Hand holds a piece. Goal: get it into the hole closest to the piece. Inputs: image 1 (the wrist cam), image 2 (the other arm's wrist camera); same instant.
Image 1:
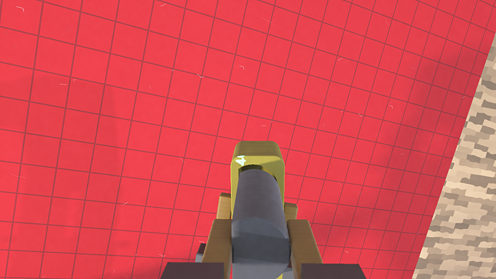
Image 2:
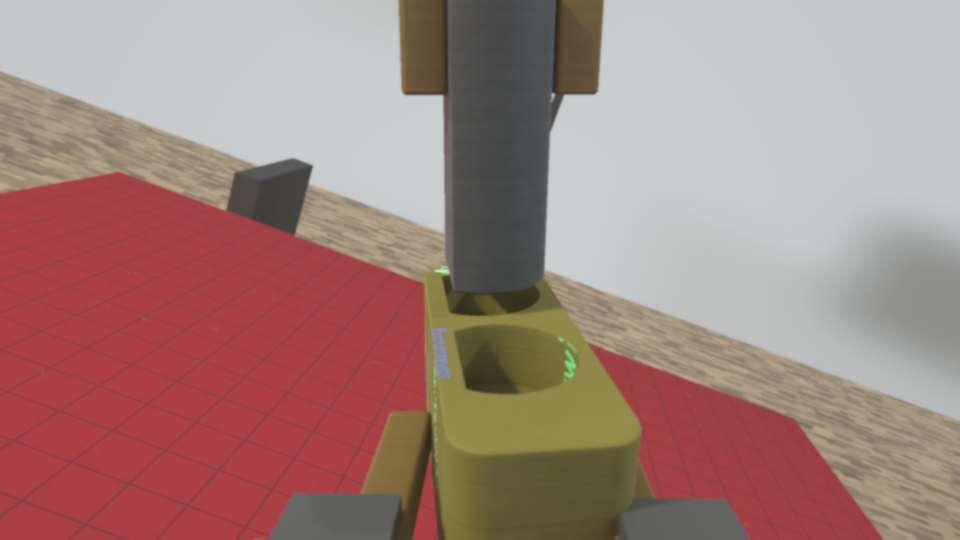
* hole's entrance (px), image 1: (253, 188)
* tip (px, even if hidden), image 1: (254, 193)
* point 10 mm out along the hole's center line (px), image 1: (253, 193)
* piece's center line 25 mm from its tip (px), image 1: (254, 208)
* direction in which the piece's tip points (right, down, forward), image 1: [0.02, -0.21, 0.98]
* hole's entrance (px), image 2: (479, 292)
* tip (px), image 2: (483, 274)
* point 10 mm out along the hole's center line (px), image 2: (480, 259)
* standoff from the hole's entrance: 6.0 mm
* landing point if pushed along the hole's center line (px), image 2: (483, 293)
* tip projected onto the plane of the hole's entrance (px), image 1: (254, 189)
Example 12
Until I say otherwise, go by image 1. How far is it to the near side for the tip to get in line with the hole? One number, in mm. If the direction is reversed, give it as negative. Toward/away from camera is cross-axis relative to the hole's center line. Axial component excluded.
+1.0
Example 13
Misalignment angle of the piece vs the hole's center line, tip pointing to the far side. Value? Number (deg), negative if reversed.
0
